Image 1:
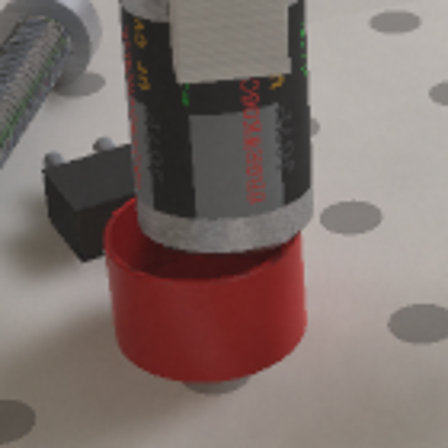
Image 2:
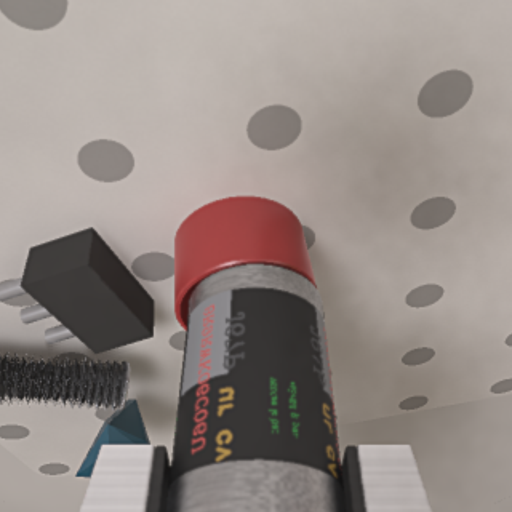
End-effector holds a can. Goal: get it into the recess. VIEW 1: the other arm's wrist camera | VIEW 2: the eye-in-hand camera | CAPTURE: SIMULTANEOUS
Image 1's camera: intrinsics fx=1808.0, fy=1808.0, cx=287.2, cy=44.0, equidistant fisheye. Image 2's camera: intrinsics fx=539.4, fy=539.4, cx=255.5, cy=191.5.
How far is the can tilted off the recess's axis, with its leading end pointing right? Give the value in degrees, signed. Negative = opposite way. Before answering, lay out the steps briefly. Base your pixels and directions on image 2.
Leading end at [255, 302]
30 mm back along its center line: [255, 419]
If it were straight, that would be at [272, 420]
The difference has a component of 16.2 px left
At about 4.81 px/mm, that's 16.2 / 4.81 = 3.4 mm
Its tail end leans asin(3.4 / 30) = 7° that way, so its leading end points right
Answer: 7
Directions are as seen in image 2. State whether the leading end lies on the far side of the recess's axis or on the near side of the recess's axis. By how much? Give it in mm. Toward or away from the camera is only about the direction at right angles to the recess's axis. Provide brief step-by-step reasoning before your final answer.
Image 2: leading end at [255, 302], recess at [247, 307]
Image 1: leading end at [226, 222], recess at [201, 228]
Let g be the gap along the axis, d the offset away from image 2's camera, and s the offset to the right in image 2
s ≈ 2.3 mm
In image 2 it looks -1.0 mm out along the axis: 0.82 g + 0.57 d - 0.01 s = -1.0
In image 1 it looks 4.7 mm across the axis (right is positive): -0.99 d + 0.13 s = 4.7
Solving: g = 1.9 mm, d = -4.4 mm
Answer: Near side, 4.4 mm
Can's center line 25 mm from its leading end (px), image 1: [218, 97]
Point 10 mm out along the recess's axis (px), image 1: [197, 182]
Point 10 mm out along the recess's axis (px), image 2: [251, 341]
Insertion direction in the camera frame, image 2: [-0.11, -0.68, 0.73]
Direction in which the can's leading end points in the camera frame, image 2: [0.00, -0.66, 0.75]
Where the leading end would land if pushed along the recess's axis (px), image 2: [255, 296]
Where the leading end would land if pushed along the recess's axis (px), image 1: [227, 230]
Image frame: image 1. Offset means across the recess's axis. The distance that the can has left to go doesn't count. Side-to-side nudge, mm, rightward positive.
-4.7 mm
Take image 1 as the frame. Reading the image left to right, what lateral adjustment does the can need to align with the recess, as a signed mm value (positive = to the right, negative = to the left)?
-4.7 mm
